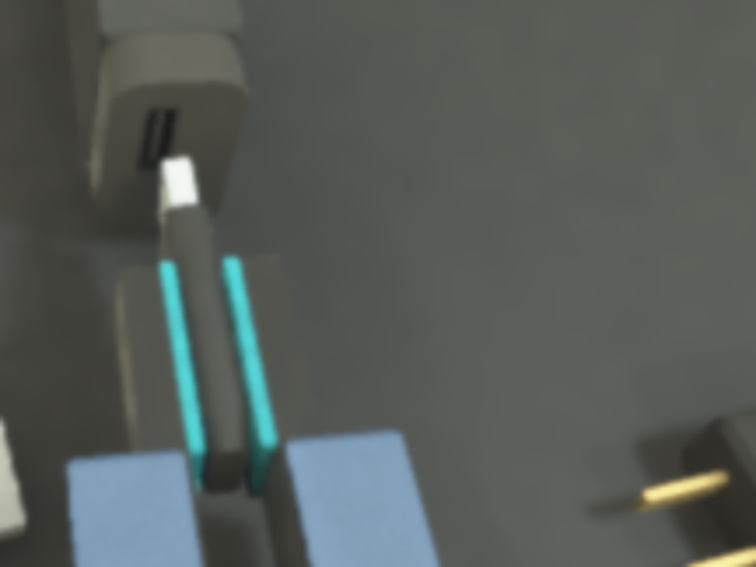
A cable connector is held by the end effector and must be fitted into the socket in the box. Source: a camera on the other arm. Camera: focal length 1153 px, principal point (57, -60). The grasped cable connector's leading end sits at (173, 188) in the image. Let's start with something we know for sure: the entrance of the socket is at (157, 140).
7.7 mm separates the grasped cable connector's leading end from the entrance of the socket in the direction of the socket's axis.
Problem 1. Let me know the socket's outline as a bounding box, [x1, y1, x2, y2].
[139, 108, 176, 169]
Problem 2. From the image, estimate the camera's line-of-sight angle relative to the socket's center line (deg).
56°
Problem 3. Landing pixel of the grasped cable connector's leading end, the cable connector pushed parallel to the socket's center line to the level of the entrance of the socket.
(167, 153)
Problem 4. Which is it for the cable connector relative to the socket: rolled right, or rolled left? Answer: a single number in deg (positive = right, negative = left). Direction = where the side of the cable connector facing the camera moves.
-4
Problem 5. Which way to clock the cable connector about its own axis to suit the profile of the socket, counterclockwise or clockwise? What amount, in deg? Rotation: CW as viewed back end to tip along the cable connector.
clockwise, 4°
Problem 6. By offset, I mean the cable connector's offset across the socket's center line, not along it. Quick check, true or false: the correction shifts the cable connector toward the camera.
True
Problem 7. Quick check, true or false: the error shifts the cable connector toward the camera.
False
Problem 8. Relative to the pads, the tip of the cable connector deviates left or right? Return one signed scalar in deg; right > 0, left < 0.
0
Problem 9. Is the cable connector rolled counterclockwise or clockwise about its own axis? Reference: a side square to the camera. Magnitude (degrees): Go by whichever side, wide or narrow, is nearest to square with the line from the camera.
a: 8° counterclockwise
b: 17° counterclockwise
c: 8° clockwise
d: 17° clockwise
c
